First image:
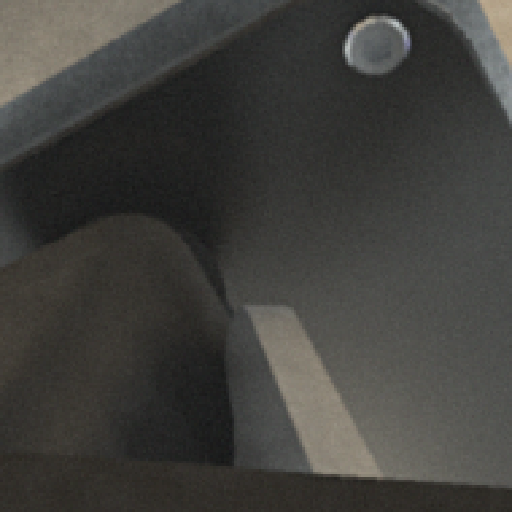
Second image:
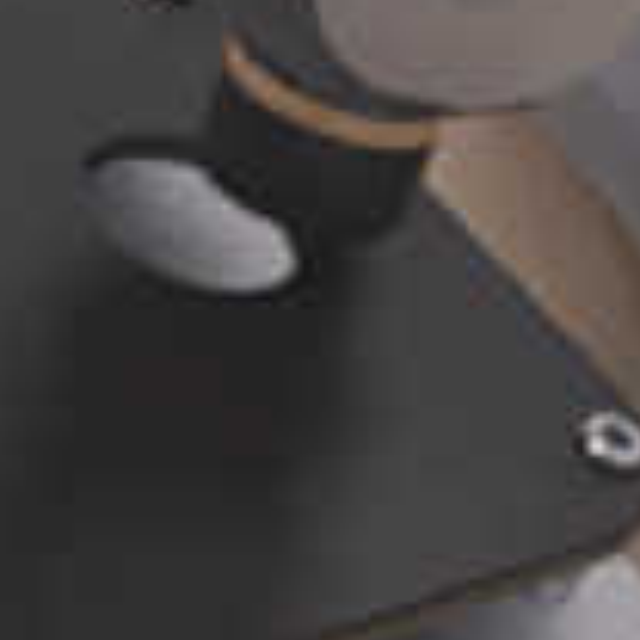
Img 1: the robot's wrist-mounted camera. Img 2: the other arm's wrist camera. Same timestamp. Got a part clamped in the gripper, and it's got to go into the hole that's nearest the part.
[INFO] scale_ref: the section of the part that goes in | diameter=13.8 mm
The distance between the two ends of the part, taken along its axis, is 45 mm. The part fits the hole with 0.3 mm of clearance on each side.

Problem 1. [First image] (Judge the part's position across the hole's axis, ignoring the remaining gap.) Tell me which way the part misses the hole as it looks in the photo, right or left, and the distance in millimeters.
Left, 1.4 millimeters
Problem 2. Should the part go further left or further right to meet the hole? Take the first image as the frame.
right
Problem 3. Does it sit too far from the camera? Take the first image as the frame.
No.
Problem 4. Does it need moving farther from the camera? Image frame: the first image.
Yes.
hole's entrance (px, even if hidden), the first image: [150, 342]
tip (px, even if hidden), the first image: [139, 290]
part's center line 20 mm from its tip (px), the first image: [66, 427]
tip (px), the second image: [298, 185]
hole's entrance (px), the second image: [193, 208]
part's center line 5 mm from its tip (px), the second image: [325, 115]
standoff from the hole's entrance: 2.7 mm
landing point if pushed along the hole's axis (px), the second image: [283, 219]
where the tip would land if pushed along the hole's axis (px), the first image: [141, 275]
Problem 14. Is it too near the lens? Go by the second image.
No
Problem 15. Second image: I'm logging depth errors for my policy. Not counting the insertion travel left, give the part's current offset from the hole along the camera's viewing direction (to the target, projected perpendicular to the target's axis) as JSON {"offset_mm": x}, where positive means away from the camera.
{"offset_mm": 2.9}
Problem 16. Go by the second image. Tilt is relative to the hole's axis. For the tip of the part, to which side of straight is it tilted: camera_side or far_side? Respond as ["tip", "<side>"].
["tip", "camera_side"]
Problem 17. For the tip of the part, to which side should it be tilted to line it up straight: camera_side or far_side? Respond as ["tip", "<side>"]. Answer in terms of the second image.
["tip", "far_side"]
